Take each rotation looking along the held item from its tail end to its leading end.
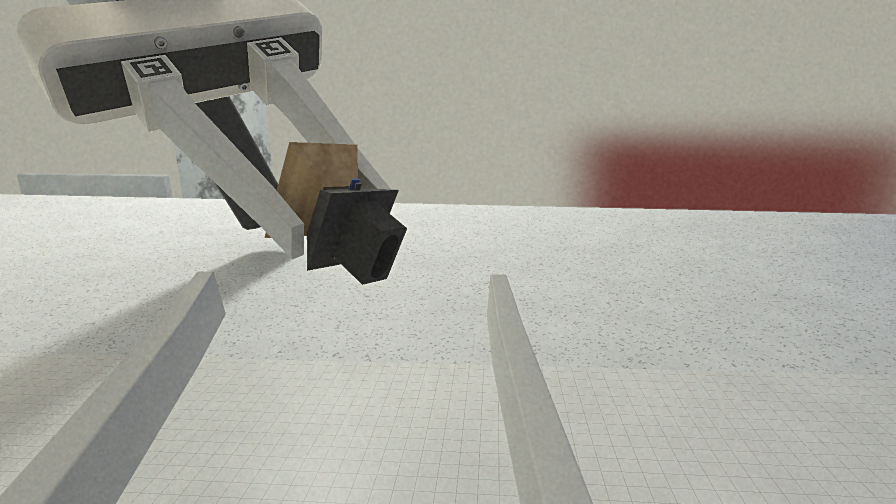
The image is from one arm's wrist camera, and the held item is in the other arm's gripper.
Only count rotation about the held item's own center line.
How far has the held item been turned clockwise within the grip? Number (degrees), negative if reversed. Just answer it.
-20
